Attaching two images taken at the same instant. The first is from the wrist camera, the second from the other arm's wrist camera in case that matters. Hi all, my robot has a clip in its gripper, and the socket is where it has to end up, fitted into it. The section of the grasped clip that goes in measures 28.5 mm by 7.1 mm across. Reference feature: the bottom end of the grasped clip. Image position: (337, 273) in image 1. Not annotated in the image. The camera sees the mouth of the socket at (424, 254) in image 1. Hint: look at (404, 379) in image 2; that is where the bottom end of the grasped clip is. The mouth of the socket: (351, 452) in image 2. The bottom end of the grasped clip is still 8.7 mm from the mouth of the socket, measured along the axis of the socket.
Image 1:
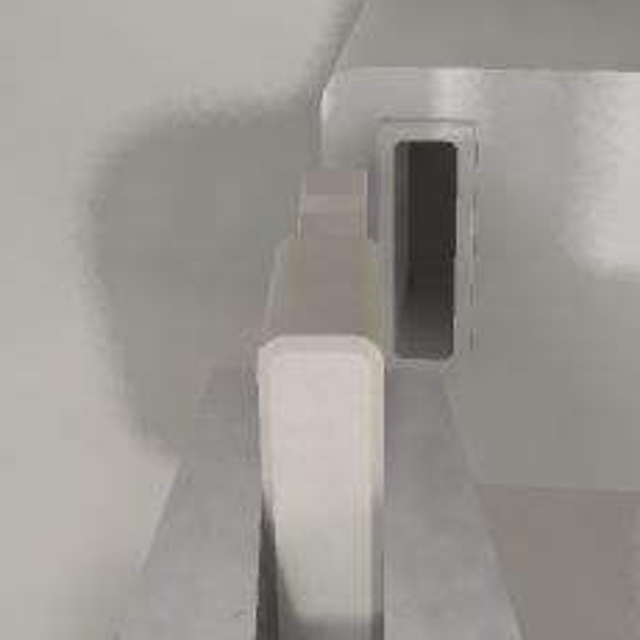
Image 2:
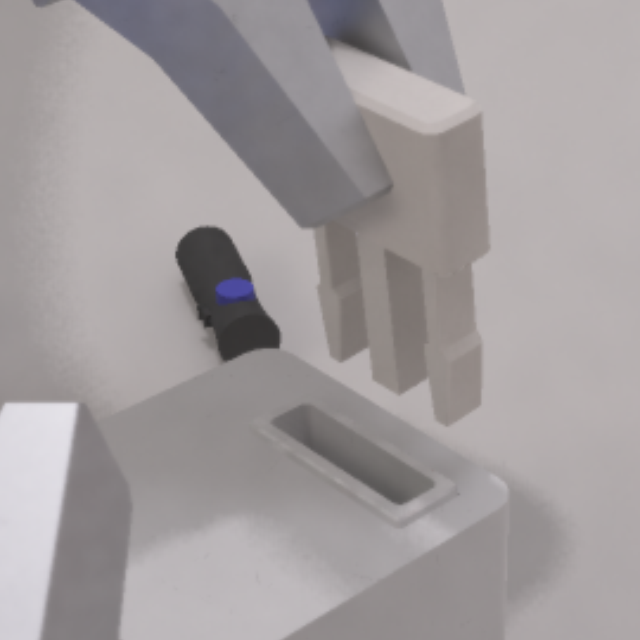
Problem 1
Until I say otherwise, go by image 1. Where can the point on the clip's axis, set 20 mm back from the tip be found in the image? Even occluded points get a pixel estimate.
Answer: (332, 353)
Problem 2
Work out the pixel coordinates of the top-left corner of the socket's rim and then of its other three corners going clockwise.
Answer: (393, 139), (458, 141), (453, 360), (393, 358)
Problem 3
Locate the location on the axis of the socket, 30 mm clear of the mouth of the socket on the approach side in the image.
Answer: (405, 371)
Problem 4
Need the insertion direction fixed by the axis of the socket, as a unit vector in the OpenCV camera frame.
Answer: [0.10, -0.43, 0.90]
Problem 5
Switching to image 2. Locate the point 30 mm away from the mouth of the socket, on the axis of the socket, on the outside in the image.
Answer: (345, 271)
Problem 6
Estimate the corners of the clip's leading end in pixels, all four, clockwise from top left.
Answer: (328, 355), (364, 334), (483, 404), (447, 427)
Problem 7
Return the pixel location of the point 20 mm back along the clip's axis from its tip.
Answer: (392, 264)
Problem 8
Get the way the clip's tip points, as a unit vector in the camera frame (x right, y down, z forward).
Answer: [0.04, 0.82, 0.58]
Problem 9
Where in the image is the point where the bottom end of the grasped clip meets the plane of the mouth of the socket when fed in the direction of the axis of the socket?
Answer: (404, 428)
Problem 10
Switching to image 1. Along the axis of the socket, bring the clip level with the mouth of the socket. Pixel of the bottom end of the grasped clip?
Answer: (346, 244)
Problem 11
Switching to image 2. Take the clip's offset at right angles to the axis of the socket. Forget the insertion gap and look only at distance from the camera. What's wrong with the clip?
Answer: Too far from the camera.
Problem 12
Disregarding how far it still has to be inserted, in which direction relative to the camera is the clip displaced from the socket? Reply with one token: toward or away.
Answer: away
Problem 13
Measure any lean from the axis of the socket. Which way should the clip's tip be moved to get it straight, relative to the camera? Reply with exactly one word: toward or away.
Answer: toward
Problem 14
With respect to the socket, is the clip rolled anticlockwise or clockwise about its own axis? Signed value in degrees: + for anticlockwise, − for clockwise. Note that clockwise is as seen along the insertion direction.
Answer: 0
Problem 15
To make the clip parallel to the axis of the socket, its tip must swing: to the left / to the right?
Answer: Left
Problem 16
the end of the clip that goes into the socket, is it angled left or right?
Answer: right
